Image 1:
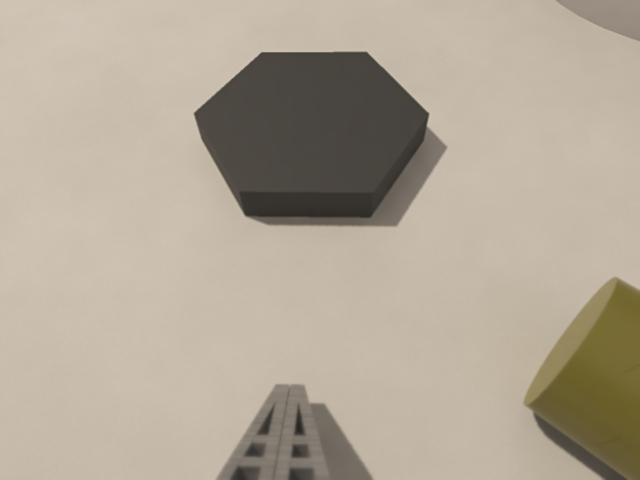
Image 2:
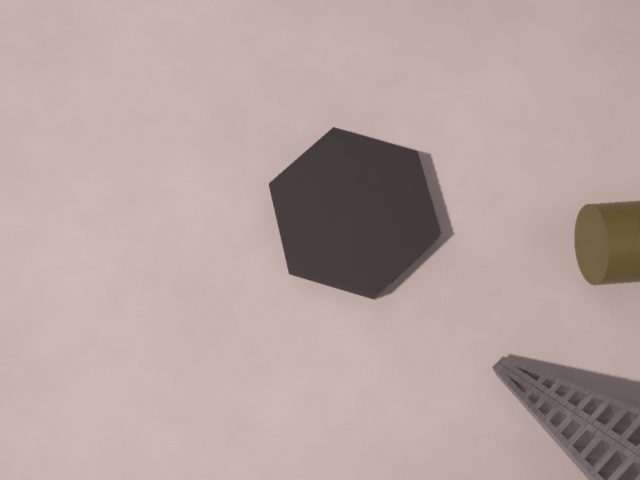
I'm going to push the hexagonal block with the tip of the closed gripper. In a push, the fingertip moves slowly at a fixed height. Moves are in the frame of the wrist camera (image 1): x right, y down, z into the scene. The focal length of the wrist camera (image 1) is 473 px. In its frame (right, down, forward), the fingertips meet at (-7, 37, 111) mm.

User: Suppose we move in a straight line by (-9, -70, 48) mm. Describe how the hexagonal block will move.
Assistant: It slides, and turns clockwise by about 15° (seen from above).

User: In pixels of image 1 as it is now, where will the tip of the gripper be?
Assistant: (273, 141)

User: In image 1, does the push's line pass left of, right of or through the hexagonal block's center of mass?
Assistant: Left of it
